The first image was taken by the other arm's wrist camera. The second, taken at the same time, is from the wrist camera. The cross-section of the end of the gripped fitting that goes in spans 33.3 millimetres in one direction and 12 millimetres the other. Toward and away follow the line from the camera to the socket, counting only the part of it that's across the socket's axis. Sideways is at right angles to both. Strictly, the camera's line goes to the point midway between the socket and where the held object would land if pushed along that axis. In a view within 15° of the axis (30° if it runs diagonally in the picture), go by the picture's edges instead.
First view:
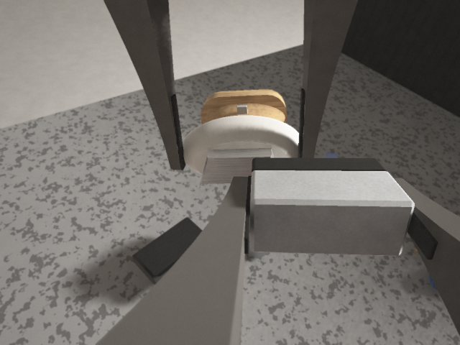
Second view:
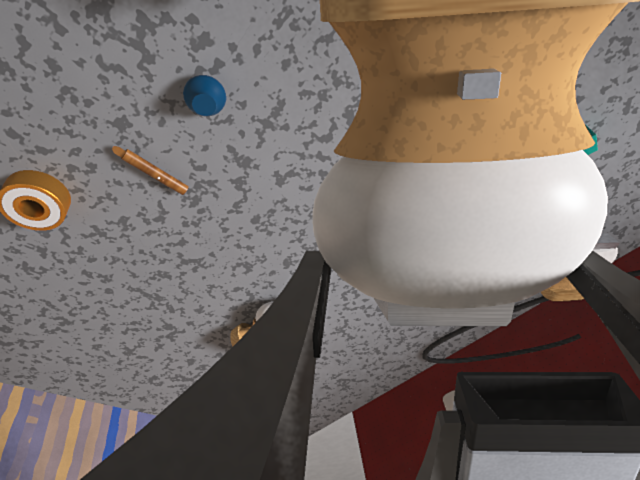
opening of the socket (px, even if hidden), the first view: [311, 181]
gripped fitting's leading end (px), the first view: [239, 170]
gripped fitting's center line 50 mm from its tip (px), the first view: [243, 125]
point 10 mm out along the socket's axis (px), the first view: [307, 168]
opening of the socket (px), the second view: [549, 396]
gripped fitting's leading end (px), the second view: [443, 309]
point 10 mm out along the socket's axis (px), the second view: [558, 362]
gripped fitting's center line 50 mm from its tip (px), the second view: [467, 67]
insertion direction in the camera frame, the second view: [0.05, 0.89, 0.45]
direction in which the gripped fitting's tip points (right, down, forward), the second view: [0.07, 0.86, 0.51]
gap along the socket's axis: 20.1 mm
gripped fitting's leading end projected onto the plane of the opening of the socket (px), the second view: [436, 378]
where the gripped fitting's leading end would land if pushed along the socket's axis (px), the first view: [236, 196]
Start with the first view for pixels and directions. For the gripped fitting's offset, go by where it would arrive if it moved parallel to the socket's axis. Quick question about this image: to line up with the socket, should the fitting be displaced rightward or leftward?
It should be displaced rightward.
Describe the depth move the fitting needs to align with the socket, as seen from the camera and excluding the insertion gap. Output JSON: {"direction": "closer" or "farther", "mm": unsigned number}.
{"direction": "closer", "mm": 3.0}
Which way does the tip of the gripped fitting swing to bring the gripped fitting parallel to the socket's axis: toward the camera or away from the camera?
toward
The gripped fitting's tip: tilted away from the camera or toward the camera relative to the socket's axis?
away
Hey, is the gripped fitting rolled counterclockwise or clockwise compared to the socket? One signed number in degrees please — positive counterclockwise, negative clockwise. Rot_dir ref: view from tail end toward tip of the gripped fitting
-2
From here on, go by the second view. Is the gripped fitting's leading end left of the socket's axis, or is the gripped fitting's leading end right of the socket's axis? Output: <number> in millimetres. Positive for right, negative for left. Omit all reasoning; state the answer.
-24.7
